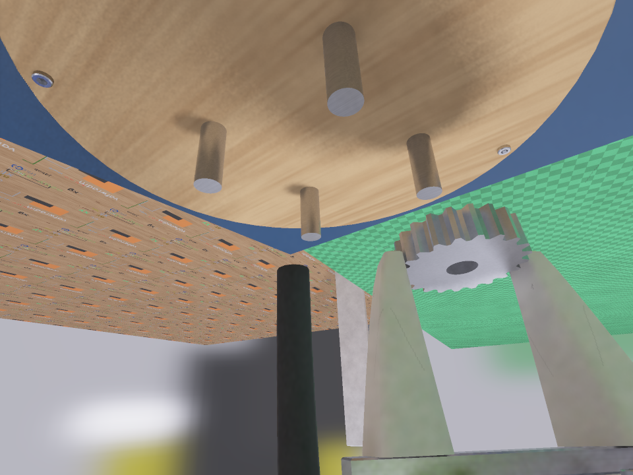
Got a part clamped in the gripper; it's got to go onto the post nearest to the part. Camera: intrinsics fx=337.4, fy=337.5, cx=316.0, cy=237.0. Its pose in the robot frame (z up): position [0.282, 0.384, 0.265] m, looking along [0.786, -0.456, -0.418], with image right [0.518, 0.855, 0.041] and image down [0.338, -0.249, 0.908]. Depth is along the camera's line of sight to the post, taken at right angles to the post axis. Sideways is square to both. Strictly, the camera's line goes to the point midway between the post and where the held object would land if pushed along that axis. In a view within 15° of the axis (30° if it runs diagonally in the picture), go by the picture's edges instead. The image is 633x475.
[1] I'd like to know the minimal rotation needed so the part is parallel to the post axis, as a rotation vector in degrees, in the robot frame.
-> [4, 6, 0]
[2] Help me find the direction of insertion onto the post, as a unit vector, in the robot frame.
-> [0.00, 0.00, -1.00]
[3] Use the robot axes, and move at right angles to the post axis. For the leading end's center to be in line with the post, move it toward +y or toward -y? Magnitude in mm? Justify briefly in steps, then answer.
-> Move to the right ≈ -5.3 mm, along [0.13, 0.99, 0.00]
Move further from the camera ≈ 5.0 mm, along [0.99, -0.13, 0.00]
y: -5.3 × 0.99 + 5.0 × -0.13 = -5.9 mm
Final answer: -y, 5.9 mm
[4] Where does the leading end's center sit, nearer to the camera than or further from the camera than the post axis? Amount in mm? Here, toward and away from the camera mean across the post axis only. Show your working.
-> Leading end at (453, 239), post at (429, 193)
Gap along the axis ≈ 25.5 mm
Pushed straight on, it lands at (440, 184)
Its miss has a component of 5.8 px nearer to the camera
Scale that way ≈ 1.16 px/mm
Offset = 5.8 / 1.16 = 5.0 mm
Final answer: nearer, 5.0 mm
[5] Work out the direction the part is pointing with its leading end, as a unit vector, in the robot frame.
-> [0.11, -0.06, -0.99]
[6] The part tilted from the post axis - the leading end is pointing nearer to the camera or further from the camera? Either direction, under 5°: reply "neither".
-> further
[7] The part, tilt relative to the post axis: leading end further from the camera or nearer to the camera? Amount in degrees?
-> further, 7°
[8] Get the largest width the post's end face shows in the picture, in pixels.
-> 26 px
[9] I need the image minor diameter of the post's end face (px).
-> 12 px
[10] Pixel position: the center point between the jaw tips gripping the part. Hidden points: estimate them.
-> (457, 257)
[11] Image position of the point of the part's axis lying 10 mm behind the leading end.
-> (460, 262)
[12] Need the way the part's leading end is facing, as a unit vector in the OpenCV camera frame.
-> [-0.04, -0.85, 0.53]
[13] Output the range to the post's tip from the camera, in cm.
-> 15.8 cm
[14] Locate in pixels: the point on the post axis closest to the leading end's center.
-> (440, 246)
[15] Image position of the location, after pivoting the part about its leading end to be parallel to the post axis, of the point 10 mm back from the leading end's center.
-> (459, 263)
